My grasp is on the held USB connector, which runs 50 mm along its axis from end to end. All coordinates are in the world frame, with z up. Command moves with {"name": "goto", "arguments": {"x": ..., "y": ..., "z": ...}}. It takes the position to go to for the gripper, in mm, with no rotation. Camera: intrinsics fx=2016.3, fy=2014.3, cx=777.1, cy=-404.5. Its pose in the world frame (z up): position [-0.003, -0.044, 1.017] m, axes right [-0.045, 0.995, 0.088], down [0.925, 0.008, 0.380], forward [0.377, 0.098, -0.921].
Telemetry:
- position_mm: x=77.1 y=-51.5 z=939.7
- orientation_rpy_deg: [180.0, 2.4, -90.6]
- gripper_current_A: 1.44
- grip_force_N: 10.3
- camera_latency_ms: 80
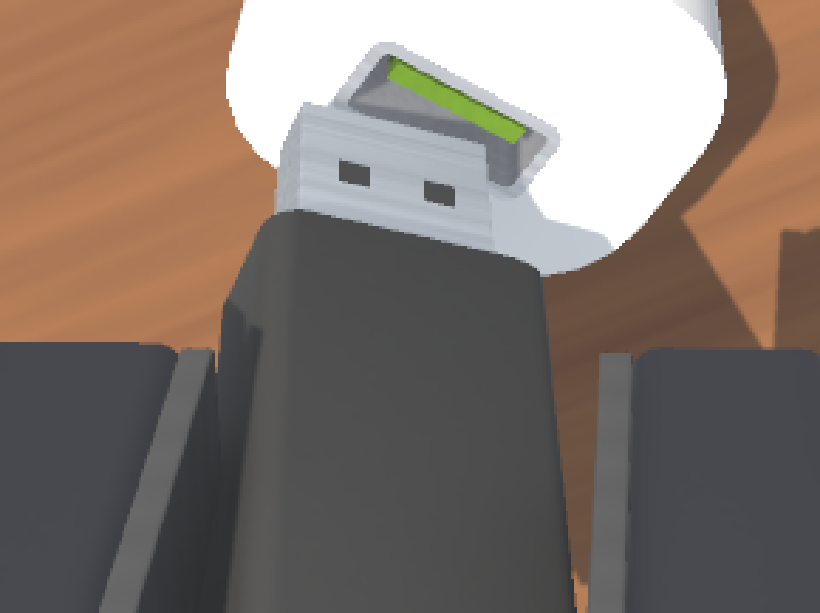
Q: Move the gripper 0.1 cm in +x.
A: {"name": "goto", "arguments": {"x": 78.1, "y": -51.5, "z": 939.7}}
